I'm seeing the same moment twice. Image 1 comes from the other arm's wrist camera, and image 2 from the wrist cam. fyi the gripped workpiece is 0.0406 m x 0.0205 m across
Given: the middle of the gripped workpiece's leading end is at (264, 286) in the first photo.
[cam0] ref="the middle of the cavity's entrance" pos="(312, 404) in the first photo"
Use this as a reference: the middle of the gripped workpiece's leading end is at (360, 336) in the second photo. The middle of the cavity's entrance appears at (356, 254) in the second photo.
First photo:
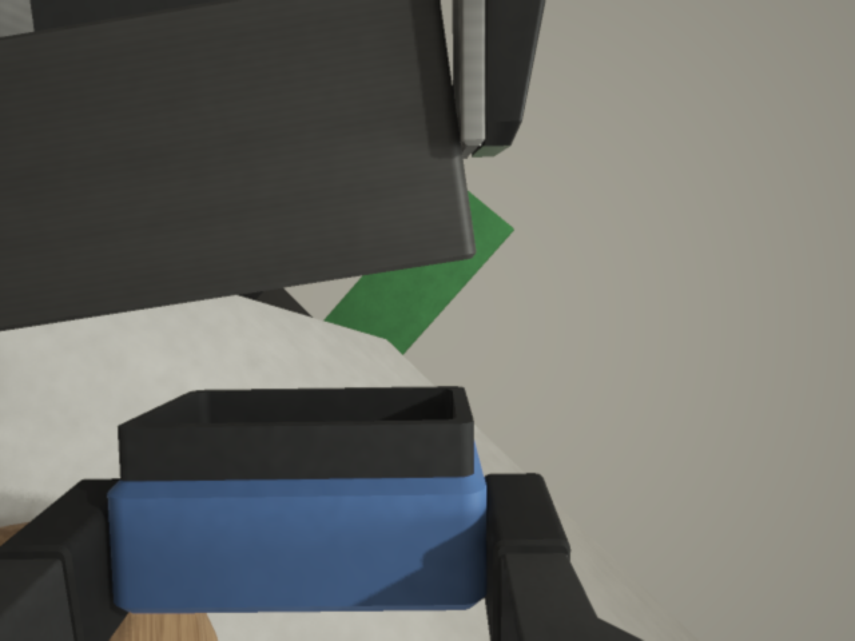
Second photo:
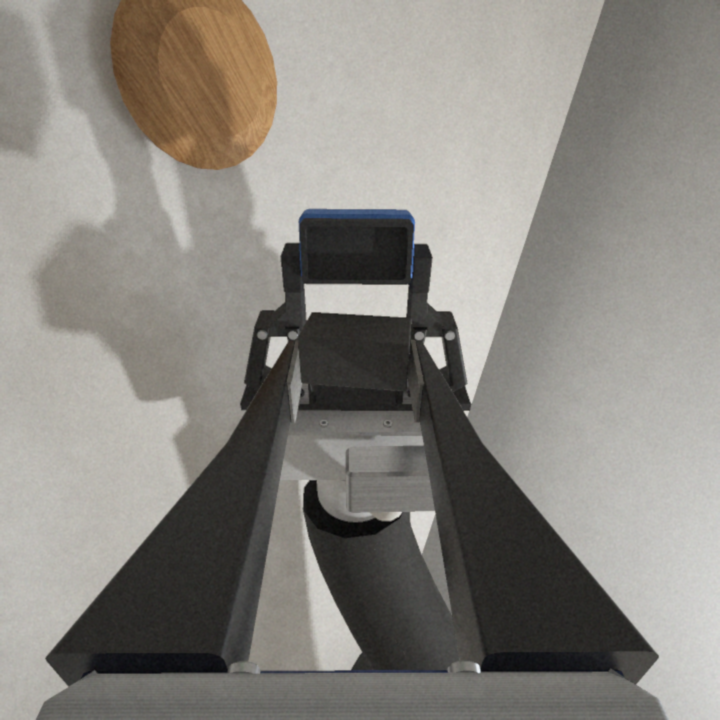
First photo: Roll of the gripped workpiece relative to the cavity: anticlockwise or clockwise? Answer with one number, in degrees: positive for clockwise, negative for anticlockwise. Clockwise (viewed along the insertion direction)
0
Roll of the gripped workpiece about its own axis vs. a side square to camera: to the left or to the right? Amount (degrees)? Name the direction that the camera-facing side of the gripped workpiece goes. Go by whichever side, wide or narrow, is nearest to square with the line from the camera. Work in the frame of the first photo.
Left, 16 degrees
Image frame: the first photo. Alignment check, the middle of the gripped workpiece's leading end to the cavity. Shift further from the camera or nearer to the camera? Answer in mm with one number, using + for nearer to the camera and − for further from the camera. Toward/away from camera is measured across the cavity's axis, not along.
-29.4
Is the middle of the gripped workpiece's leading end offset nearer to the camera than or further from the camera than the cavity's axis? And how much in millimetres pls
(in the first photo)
Nearer, 29.4 mm
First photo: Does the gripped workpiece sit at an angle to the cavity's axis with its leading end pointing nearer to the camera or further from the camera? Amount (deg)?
Further, 2 degrees
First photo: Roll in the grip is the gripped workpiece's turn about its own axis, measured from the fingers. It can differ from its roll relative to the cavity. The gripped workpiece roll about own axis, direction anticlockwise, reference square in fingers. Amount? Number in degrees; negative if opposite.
0
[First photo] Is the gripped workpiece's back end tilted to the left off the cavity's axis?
Yes
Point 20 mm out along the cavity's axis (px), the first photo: (308, 269)
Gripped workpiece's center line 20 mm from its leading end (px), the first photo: (223, 75)
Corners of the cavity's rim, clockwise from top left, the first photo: (135, 424), (200, 391), (452, 388), (457, 419)
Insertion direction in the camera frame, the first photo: [0.02, 1.00, 0.07]
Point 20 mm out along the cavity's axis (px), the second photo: (356, 266)
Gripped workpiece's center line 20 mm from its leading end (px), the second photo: (353, 361)
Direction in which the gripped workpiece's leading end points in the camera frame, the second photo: [0.13, -0.50, 0.86]
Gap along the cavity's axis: 18.0 mm
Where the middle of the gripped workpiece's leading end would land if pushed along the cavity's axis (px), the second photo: (360, 320)
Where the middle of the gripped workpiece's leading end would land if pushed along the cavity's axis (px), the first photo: (270, 466)
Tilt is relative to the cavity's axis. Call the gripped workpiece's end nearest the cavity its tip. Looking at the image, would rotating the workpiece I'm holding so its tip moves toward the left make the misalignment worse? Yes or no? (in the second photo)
No
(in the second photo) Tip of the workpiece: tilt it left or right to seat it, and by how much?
Left by 8°
